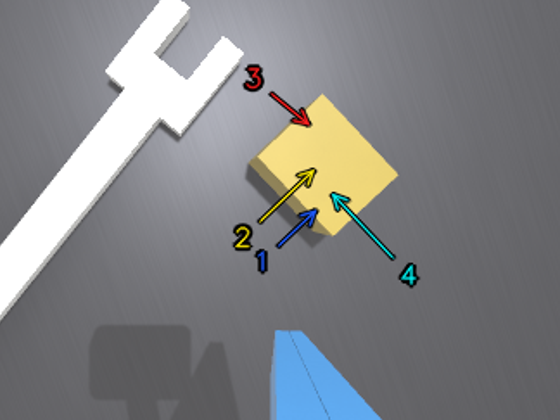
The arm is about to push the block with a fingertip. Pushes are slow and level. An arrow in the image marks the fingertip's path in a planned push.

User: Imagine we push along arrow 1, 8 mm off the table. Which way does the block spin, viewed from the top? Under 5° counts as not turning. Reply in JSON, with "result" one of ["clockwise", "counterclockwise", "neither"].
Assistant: {"result": "counterclockwise"}
